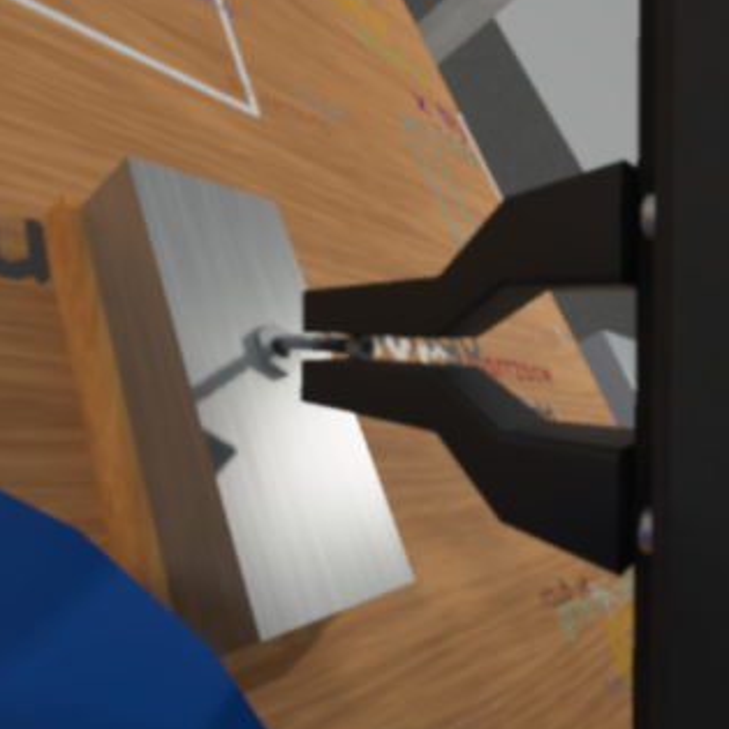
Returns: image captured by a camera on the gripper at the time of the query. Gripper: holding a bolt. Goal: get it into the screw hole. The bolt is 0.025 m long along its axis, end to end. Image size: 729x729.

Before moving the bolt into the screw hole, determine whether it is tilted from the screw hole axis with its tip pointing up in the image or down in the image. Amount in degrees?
21° up

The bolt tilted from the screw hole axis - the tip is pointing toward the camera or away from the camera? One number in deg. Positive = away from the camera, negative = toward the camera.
26

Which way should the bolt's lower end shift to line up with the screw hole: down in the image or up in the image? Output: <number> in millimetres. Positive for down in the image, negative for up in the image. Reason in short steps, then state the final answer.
Tip at [286, 341], screw hole at [281, 347]
Gap along the axis ≈ 0.9 mm
Pushed straight in, it lands at [283, 343]
Its miss has a component of 2.1 px up in the image
Scale that way ≈ 5.0 px/mm
Offset = 2.1 / 5.0 = 0.4 mm
Final answer: 0.4
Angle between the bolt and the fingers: 13°
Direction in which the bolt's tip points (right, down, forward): [-0.62, 0.01, 0.79]
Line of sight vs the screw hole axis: 54°
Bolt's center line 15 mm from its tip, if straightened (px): [339, 304]
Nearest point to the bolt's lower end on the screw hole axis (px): [284, 345]
